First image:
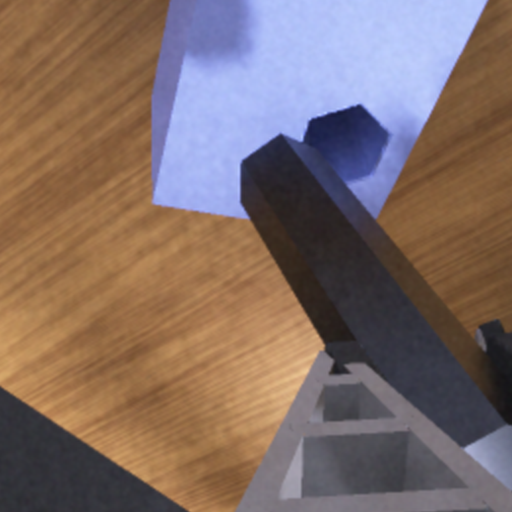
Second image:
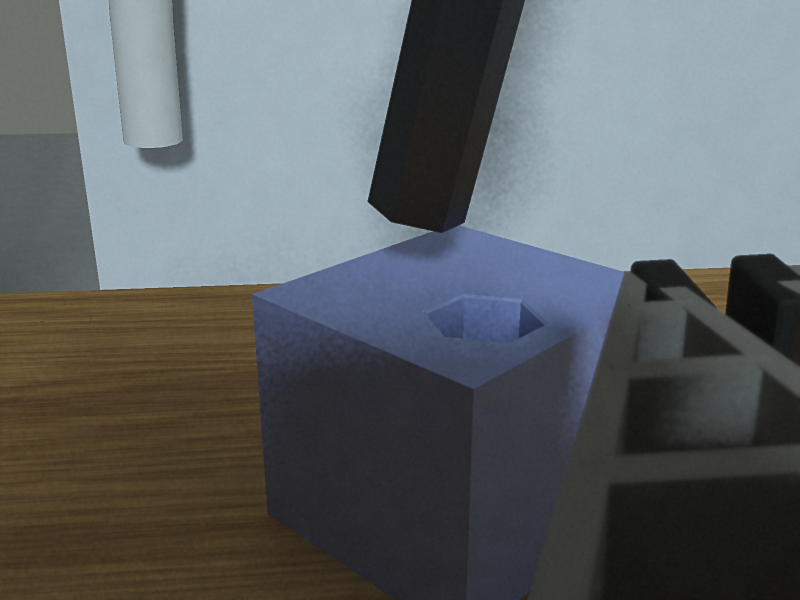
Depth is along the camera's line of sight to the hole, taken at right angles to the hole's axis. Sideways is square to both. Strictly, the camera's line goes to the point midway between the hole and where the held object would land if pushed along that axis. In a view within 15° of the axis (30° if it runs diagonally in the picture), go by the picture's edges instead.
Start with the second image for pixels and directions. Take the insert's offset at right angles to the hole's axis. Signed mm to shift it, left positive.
-15 mm
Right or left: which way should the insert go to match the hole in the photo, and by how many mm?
Right, 15 mm
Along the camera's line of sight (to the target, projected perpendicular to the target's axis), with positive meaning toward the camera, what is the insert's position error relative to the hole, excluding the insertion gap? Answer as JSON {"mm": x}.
{"mm": -13}
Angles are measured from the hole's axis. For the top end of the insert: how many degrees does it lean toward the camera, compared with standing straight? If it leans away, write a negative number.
+1.9°
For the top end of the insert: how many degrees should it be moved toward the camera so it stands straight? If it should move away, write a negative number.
-1.9°
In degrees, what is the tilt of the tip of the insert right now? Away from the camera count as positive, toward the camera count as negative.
+1.9°
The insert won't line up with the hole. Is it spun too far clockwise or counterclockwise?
It's spun 13.5° too far counterclockwise.
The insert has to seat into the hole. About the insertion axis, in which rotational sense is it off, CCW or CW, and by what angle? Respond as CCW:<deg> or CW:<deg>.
CCW:13.5
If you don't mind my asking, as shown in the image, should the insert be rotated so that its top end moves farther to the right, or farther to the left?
Its top end should move 12.8° farther to the left.
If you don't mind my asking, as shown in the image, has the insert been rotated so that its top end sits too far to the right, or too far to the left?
Its top end sits 12.8° too far to the right.
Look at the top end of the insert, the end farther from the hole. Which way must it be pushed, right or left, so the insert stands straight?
Left
